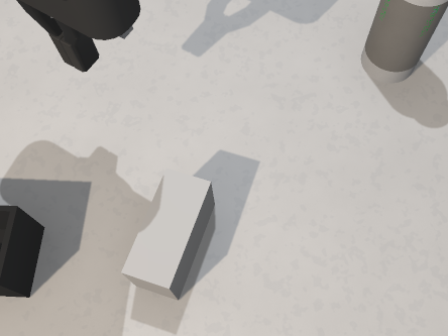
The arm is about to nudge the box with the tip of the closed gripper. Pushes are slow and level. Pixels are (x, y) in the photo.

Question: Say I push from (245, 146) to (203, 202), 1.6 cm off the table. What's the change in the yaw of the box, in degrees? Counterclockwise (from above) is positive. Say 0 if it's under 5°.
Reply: 0
